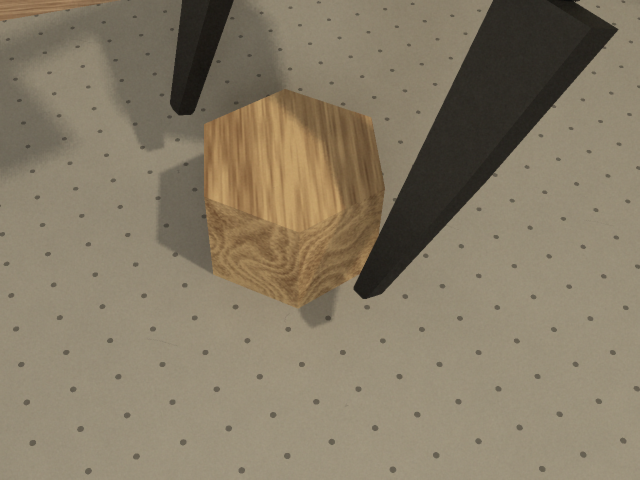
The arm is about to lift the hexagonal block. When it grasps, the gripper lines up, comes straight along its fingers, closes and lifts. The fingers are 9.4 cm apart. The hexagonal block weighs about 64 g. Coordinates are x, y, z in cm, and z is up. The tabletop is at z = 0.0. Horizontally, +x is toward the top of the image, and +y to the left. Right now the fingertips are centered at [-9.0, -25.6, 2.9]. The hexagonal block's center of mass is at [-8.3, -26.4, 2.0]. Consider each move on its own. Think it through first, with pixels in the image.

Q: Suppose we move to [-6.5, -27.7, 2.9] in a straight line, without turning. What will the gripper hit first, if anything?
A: Path of the gripper's tip: [265, 194] to [330, 142]
Height above the table: 2.9 cm to 2.9 cm
Nothing is in the way.
Answer: Nothing

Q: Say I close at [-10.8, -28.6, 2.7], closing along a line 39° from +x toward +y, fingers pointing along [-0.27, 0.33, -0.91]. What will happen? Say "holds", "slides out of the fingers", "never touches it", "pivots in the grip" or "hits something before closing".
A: Open fingertips: [270, 157] and [468, 345]
Their height above the table: 2.7 cm
Way in: a finger hits the hexagonal block at [291, 119].
Answer: hits something before closing

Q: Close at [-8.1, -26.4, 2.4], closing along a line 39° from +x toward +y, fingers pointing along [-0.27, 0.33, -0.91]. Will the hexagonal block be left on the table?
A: Open fingertips: [213, 108] and [385, 273]
Their height above the table: 2.4 cm
Way in: clear.
The fingers overlap it by 1.9 cm from their tips.
Width at the pads: 5.6 cm
Once gripped, the pads press on it head-on.
Weight: about 64 g
Center of mass: [291, 196]
The pads can hold that.
Answer: No

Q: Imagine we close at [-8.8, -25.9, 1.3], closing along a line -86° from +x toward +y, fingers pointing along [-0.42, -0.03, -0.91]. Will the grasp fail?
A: Open fingertips: [134, 228] and [411, 217]
Their height above the table: 1.3 cm
Way in: clear.
The fingers overlap it by 3.1 cm from their tips.
Width at the pads: 5.5 cm
Once gripped, the pads press on it head-on.
Weight: about 64 g
Center of mass: [291, 196]
The pads can hold that.
Answer: No.

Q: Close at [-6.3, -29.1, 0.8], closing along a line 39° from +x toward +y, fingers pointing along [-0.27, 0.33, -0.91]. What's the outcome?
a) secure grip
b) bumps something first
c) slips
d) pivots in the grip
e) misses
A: Open fingertips: [288, 109] and [457, 260]
Their height above the table: 0.8 cm
Way in: clear.
The fingers overlap it by 0.3 cm from their tips.
They meet a corner or a slope.
That's too steep for friction to hold.
Answer: c
